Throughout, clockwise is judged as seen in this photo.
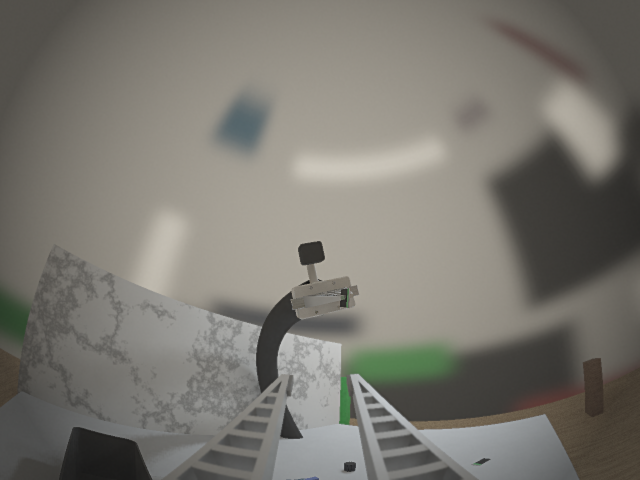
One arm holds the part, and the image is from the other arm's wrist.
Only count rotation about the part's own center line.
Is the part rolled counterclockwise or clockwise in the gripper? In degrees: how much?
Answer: clockwise, 17°

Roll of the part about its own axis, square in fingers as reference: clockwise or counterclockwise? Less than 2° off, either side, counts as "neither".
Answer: clockwise
